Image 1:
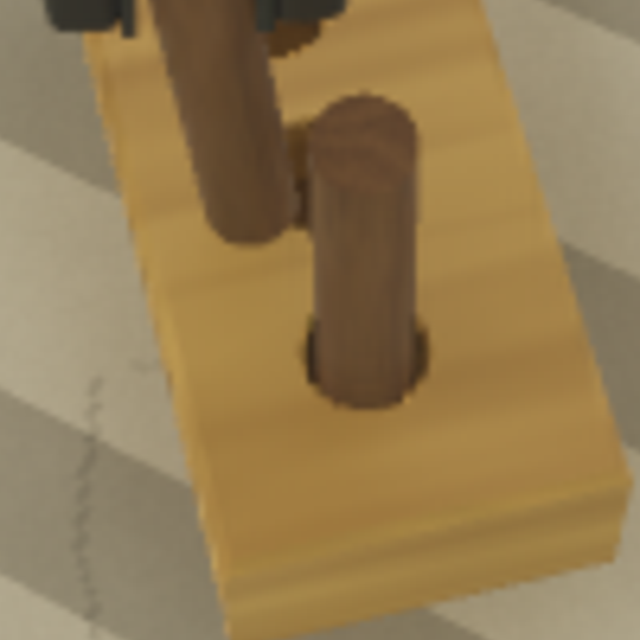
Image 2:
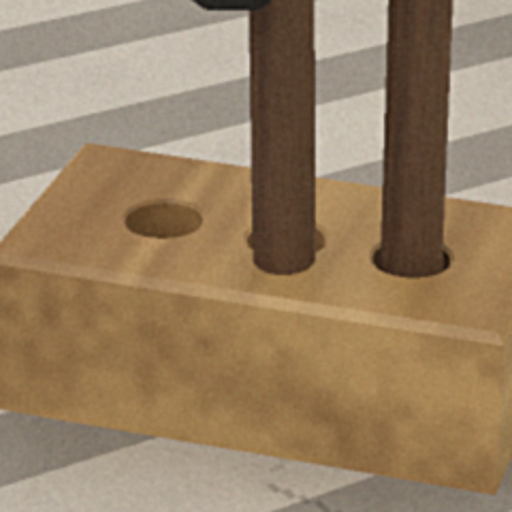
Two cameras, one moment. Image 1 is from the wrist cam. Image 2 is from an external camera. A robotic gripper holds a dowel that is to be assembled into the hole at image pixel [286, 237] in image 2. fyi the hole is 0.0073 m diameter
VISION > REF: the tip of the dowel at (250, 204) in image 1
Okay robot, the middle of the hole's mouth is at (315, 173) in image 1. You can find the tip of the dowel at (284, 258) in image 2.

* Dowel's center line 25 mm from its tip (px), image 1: (209, 27)
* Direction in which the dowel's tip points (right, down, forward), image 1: [0.13, 0.43, 0.89]
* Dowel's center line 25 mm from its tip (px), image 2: (281, 16)
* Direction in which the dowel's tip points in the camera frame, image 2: [-0.03, 0.88, 0.47]
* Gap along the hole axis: 0.3 mm
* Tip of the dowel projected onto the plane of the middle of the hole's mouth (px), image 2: (284, 261)
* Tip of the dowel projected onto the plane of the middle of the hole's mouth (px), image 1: (250, 206)

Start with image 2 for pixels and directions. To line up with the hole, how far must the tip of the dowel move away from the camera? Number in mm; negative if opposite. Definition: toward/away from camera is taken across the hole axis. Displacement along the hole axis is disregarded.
4.6

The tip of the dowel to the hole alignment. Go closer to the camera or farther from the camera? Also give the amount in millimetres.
Farther, 4.6 mm

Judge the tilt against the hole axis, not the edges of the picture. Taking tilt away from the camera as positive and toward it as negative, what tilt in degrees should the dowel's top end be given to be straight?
+3.0°

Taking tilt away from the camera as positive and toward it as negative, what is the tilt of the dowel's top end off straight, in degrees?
-3.0°

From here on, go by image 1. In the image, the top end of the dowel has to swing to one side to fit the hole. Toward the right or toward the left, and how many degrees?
Toward the right, 3.2°

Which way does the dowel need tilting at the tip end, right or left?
Left
